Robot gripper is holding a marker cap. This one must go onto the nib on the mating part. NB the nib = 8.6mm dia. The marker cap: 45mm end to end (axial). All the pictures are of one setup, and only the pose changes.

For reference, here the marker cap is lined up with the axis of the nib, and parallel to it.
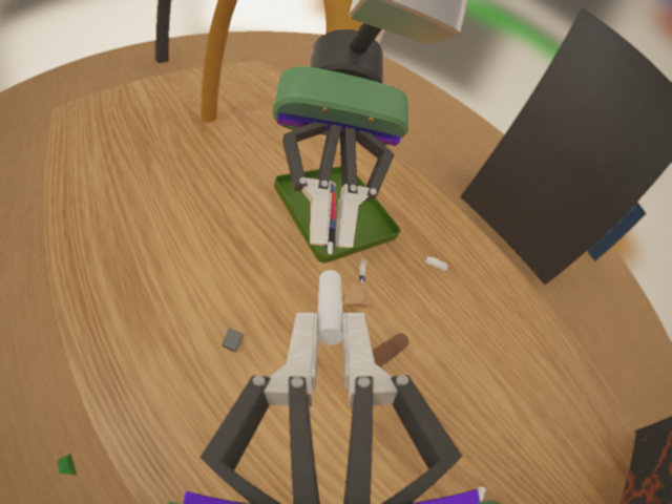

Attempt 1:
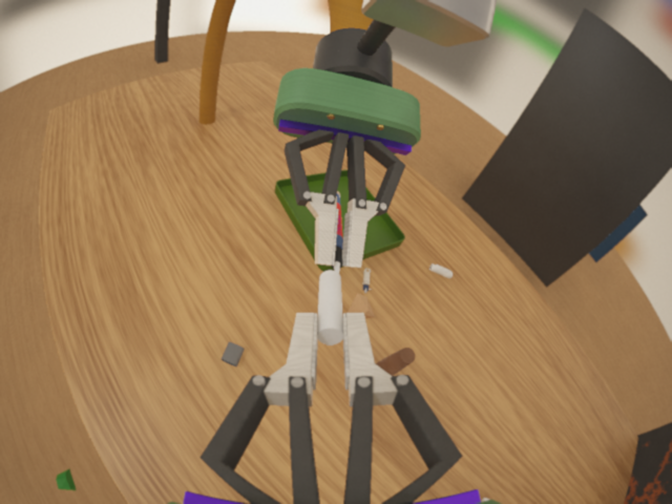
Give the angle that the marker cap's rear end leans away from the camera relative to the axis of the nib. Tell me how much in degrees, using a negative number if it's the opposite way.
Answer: 0

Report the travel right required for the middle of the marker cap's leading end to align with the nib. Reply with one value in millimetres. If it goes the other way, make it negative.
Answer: +4.2

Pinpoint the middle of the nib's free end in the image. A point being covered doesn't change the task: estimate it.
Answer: (337, 273)

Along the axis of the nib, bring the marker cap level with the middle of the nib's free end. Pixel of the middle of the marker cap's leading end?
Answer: (330, 270)

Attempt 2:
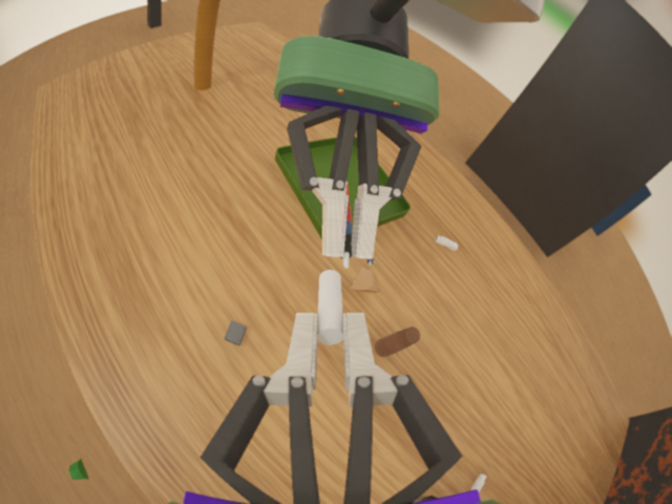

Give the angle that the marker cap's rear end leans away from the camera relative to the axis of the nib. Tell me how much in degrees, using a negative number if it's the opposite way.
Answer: -8

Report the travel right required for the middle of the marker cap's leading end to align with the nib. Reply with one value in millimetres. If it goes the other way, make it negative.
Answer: +9.7

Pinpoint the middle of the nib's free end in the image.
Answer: (346, 266)

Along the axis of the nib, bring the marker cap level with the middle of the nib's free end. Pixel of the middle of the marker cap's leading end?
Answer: (330, 275)

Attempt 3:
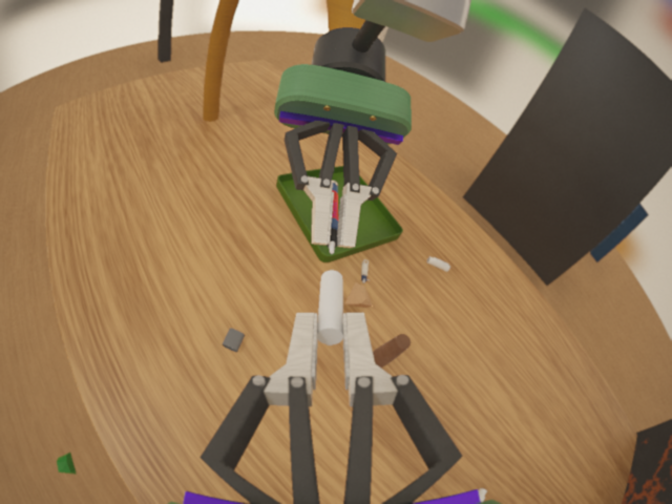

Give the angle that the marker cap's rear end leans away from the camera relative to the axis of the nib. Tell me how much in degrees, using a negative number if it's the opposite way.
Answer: 0

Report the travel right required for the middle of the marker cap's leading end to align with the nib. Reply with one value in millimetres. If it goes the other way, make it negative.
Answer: -0.1

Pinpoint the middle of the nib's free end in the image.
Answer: (331, 251)

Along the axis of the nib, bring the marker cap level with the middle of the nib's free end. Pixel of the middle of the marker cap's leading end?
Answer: (332, 253)

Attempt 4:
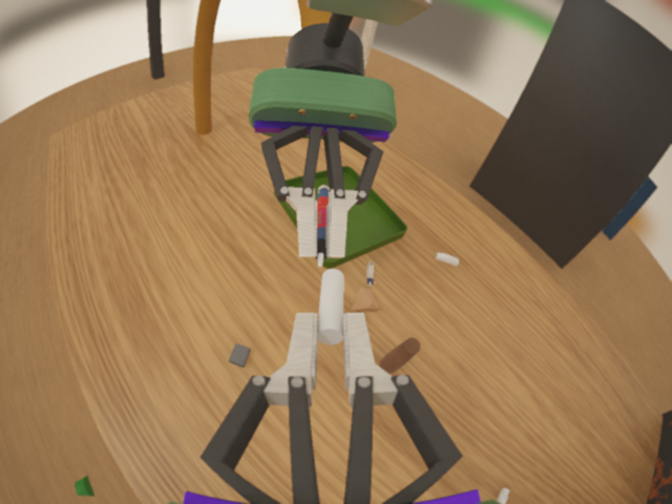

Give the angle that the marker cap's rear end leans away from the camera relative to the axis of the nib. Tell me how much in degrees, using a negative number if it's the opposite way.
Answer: +2

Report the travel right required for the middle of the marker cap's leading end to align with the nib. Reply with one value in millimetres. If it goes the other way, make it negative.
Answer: -8.0

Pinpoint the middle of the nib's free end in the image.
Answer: (320, 264)

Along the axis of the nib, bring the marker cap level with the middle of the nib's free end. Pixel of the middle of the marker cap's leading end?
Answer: (332, 264)
